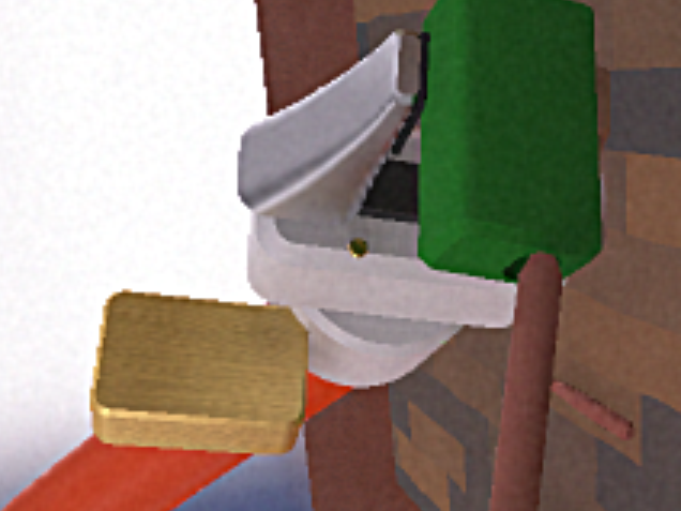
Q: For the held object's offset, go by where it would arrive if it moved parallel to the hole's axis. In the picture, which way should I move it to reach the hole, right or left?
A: left

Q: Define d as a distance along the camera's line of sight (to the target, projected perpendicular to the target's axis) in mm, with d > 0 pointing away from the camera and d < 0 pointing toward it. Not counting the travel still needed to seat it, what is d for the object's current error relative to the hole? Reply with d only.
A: -11

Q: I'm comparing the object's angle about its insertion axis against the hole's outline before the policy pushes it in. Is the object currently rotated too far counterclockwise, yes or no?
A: Yes.

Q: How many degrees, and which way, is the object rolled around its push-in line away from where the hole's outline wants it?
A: 22° counterclockwise.

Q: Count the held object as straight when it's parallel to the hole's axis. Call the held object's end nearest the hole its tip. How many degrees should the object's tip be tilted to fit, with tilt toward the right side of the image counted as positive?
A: -7°

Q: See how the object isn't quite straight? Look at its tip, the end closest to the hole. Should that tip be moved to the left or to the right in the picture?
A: Left
